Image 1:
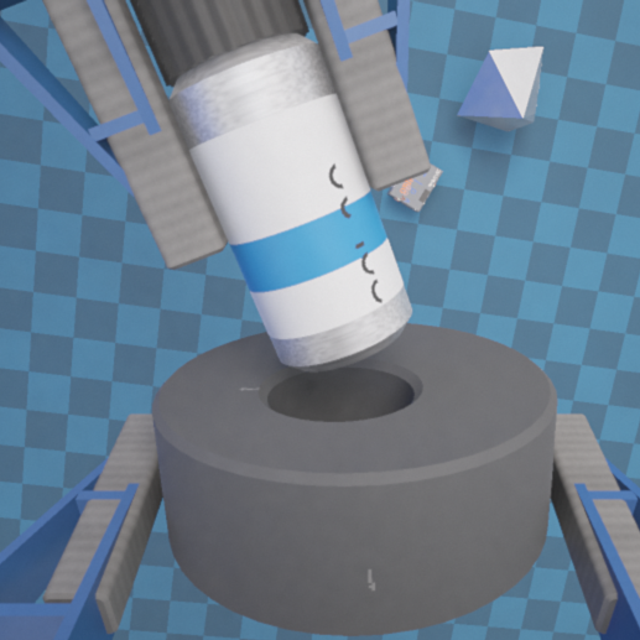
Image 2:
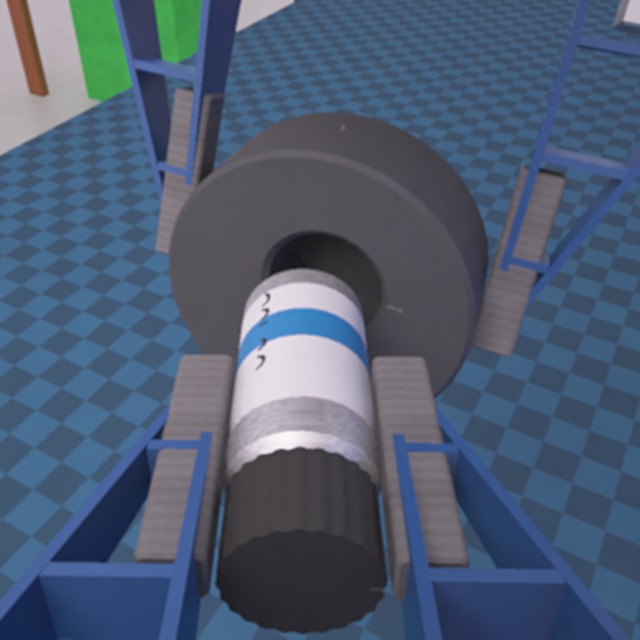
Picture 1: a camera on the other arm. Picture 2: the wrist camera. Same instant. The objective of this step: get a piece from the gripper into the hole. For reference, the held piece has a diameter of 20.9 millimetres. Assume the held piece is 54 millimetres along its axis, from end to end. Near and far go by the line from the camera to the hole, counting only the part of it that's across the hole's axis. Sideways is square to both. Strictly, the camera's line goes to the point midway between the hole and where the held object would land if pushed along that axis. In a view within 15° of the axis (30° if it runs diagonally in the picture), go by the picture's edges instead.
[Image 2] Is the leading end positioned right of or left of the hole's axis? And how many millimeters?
left, 0.9 mm
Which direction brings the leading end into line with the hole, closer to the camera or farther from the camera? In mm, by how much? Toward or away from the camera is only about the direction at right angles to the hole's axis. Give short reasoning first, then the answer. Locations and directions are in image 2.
Image 2: leading end at (303, 312), hole at (322, 289)
Image 1: leading end at (349, 343), hole at (340, 386)
Let g be the gap along the axis, d the offset away from image 2's camera, and s the offset to the right in image 2
s ≈ -0.9 mm
In image 2 it looks 5.2 mm out along the axis: 0.59 g + 0.81 d = 5.2
In image 1 it looks 6.2 mm out along the axis: 0.92 g + 0.36 d + 0.14 s = 6.2
Solving: g = 6.1 mm, d = 2.0 mm
=> closer, 2.0 mm
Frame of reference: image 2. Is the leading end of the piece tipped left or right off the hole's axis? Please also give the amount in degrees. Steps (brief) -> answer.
Leading end at (303, 312)
50 mm back along its center line: (301, 556)
If it were straight, that would be at (171, 530)
The difference has a component of 124.0 px right
At about 8.31 px/mm, that's 124.0 / 8.31 = 14.9 mm
Its rear end leans asin(14.9 / 50) = 17° that way, so its leading end points left
=> left, 17°
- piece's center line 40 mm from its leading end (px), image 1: (243, 72)
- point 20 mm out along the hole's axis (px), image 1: (336, 253)
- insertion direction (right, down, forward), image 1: [0.03, 0.95, 0.30]
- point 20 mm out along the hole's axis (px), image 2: (285, 352)
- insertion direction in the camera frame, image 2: [0.34, -0.48, 0.81]
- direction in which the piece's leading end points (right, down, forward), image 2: [0.02, -0.53, 0.85]
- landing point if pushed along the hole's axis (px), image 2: (313, 295)
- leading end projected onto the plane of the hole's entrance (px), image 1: (351, 381)
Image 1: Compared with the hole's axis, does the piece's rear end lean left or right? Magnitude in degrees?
left, 19°
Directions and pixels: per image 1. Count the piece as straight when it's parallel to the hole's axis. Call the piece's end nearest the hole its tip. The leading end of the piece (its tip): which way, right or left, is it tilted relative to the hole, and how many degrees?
Right, 19°
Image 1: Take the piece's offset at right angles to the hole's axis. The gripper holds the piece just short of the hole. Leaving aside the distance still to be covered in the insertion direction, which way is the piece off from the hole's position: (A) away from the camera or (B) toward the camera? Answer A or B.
A
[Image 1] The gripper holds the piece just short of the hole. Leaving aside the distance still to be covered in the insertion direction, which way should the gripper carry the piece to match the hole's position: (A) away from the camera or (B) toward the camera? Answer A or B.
B
